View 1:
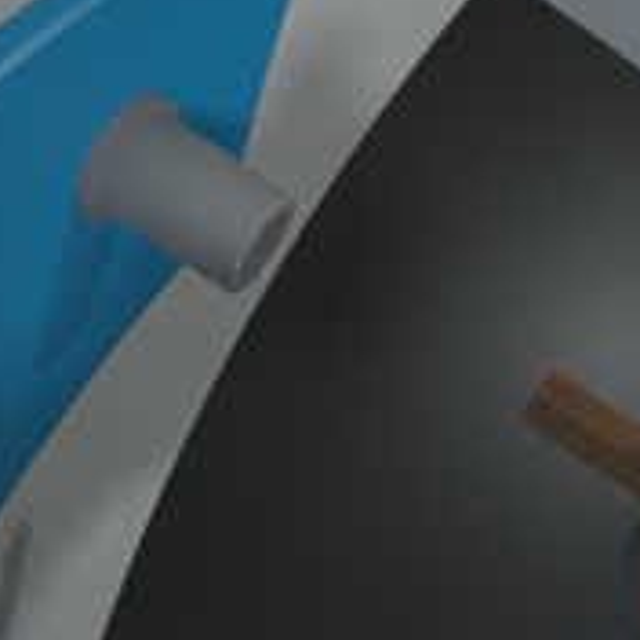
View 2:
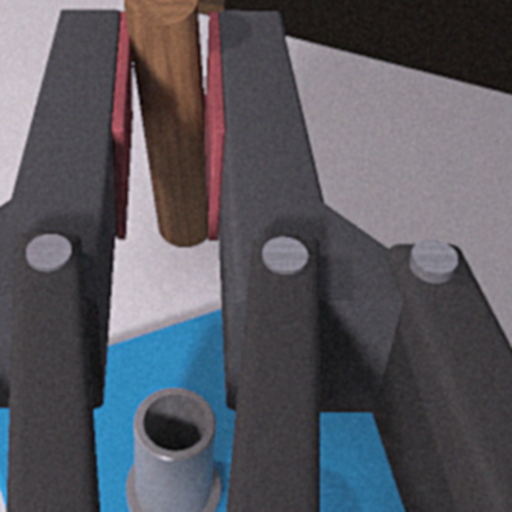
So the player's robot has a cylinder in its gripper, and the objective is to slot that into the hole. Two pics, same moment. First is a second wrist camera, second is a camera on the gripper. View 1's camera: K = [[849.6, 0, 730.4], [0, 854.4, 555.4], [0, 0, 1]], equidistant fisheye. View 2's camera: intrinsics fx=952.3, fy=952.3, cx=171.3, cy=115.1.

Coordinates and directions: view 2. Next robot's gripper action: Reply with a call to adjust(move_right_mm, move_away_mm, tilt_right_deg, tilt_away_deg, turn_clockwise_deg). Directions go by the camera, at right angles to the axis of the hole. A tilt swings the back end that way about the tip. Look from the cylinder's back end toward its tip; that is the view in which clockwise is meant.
adjust(-1.0, -9.6, 5, 9, 0)
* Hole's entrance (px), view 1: (264, 246)
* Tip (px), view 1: (536, 392)
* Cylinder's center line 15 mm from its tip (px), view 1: (614, 444)
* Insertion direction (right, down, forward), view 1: [-0.76, -0.50, -0.41]
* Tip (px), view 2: (186, 224)
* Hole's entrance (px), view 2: (175, 422)
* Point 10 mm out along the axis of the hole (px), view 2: (175, 393)
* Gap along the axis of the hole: 47.2 mm
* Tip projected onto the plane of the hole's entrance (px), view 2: (181, 381)
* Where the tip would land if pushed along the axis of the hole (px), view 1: (289, 230)
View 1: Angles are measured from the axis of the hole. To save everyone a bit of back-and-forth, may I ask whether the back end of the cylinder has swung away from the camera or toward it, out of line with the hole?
Toward
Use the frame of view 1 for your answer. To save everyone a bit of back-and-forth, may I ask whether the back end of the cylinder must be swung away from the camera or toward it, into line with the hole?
Away
